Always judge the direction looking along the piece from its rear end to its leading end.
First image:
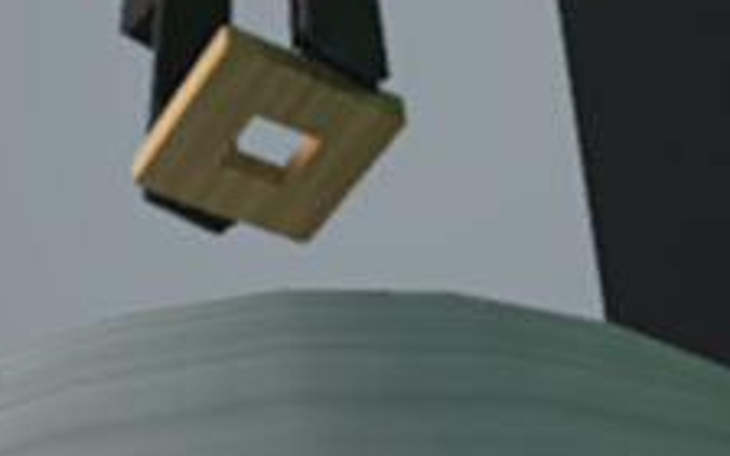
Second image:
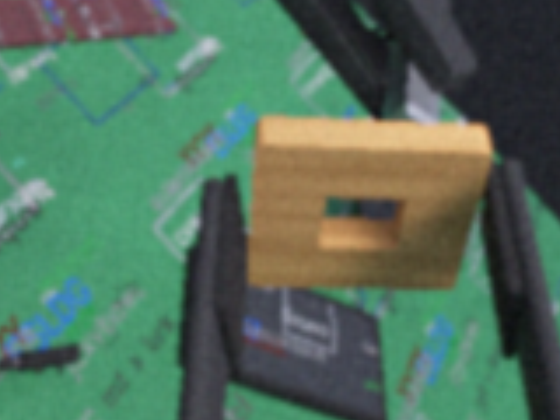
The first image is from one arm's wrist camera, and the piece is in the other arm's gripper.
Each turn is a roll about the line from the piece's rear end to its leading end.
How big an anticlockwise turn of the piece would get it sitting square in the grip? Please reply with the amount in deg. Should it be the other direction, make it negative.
8

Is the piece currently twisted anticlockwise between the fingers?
No

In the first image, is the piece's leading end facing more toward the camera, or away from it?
Toward
